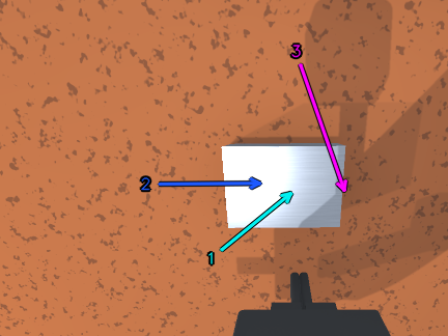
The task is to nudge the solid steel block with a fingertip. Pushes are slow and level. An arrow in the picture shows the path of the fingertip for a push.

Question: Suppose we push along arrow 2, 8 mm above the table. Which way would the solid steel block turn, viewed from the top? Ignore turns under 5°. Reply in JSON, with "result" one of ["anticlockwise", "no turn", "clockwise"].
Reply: {"result": "no turn"}
